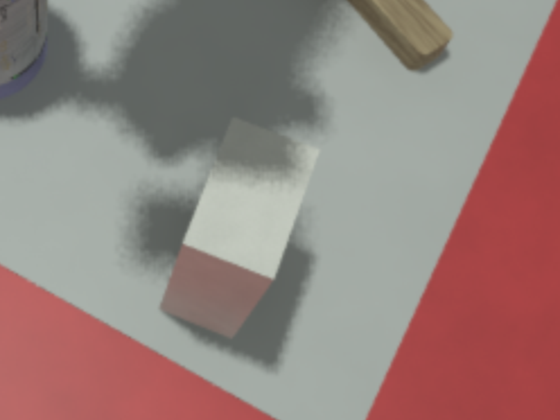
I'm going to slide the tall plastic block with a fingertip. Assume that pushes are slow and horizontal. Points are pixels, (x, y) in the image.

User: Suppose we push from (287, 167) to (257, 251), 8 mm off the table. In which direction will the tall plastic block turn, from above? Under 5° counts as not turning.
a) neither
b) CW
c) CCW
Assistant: b

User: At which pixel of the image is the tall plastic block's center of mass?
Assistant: (232, 236)

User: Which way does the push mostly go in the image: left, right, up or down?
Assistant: down
